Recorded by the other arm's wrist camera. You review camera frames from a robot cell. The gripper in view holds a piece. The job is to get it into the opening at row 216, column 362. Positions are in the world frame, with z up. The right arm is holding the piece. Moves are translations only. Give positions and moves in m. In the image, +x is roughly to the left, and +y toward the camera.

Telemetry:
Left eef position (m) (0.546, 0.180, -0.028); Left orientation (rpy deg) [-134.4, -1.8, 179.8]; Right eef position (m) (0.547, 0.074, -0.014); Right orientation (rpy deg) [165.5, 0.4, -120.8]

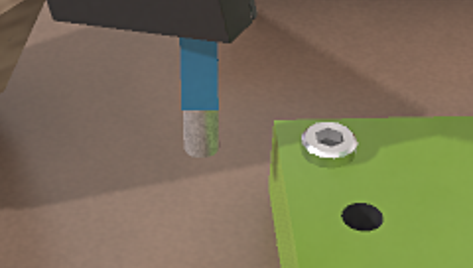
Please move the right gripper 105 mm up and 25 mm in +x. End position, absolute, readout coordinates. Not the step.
(0.572, 0.074, 0.091)
